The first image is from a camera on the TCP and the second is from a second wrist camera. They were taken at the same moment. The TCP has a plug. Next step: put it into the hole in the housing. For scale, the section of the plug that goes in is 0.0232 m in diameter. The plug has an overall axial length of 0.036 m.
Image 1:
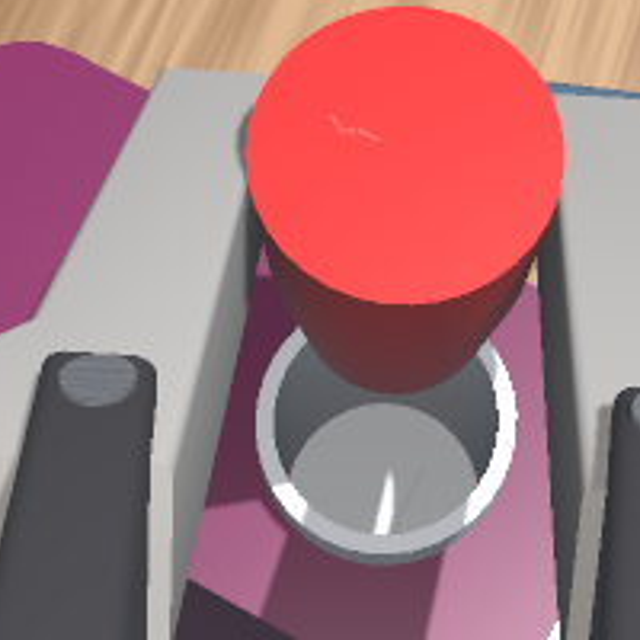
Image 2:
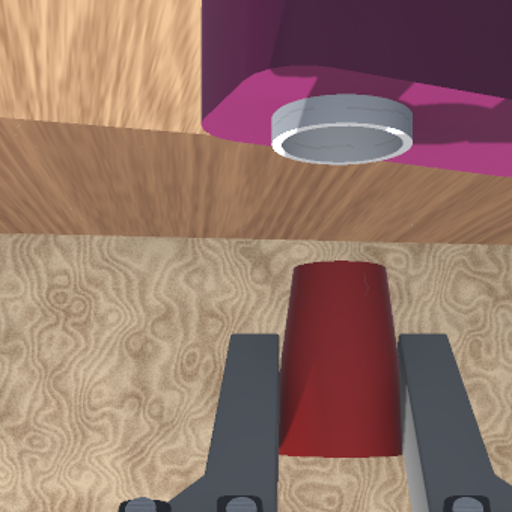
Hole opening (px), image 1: [386, 417]
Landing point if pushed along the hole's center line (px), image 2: [339, 152]
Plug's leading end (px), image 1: [396, 297]
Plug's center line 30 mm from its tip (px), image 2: [339, 420]
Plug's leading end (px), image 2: [339, 269]
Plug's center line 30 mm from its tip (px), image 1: [404, 179]
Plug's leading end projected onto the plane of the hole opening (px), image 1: [392, 370]
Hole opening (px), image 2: [342, 145]
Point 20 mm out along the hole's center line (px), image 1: [389, 359]
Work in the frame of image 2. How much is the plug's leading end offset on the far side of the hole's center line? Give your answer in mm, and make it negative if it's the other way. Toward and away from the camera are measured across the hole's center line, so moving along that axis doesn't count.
5
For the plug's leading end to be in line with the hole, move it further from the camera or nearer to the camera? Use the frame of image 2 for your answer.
Nearer
